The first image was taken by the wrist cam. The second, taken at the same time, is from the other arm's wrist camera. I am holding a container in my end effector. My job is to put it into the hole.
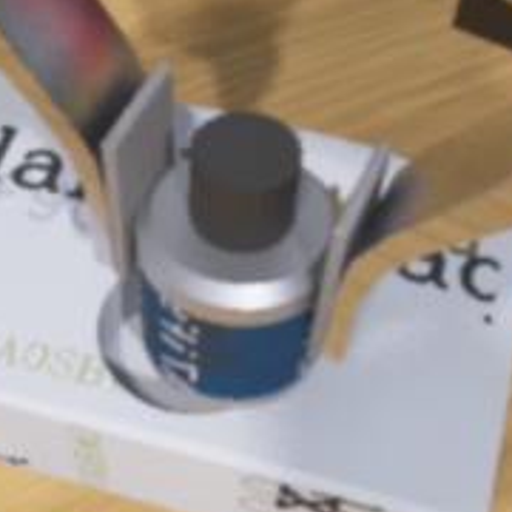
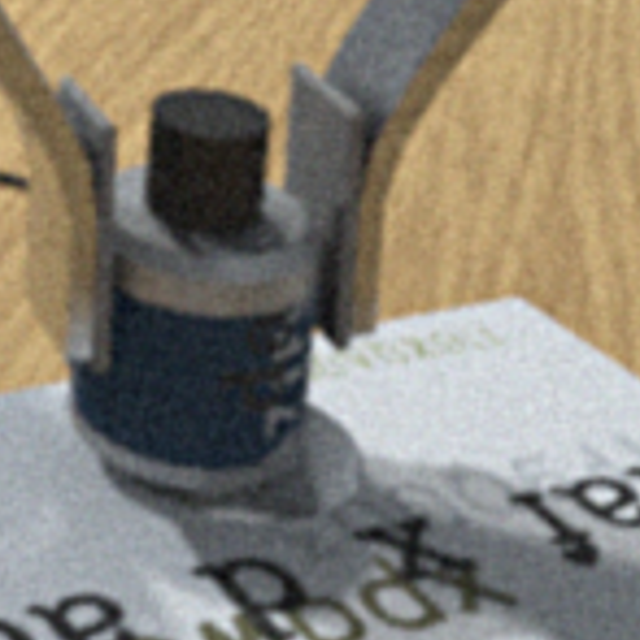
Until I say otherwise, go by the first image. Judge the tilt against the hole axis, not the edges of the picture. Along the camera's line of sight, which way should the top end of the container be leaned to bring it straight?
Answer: Toward the camera

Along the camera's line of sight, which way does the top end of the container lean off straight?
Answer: Away from the camera

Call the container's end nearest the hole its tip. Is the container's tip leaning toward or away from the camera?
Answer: It's leaning toward the camera.

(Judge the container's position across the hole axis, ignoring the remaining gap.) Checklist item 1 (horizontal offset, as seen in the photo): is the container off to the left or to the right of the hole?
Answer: Right

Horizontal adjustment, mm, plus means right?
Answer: -5.8 mm

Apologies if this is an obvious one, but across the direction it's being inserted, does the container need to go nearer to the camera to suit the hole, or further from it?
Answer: further
